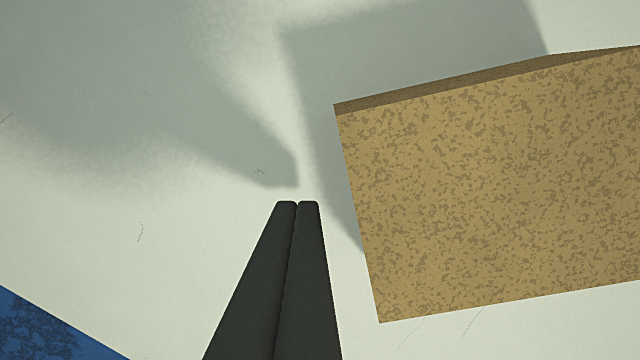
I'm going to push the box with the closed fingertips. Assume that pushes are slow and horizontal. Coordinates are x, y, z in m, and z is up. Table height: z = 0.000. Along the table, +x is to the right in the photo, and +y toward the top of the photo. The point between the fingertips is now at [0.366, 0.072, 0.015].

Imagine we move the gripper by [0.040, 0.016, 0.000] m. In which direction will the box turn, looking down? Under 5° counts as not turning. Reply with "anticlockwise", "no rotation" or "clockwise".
clockwise

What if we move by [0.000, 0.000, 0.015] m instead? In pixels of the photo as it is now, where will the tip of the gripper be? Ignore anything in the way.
[293, 232]

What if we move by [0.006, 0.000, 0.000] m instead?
[315, 212]

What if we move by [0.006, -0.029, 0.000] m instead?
[315, 289]

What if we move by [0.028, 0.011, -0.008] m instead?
[380, 175]

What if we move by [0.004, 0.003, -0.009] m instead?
[310, 195]

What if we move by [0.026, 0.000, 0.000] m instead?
[377, 213]

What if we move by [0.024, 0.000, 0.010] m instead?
[376, 226]
